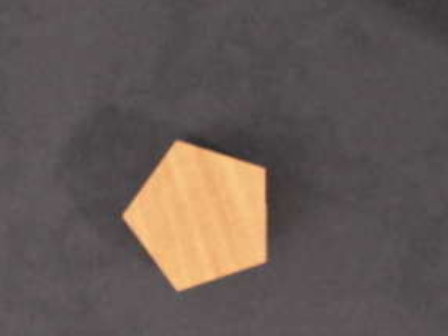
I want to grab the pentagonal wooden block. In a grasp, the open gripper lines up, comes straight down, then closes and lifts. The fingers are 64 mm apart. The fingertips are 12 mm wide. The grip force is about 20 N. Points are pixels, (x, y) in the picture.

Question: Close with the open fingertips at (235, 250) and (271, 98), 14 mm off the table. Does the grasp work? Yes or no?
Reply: No
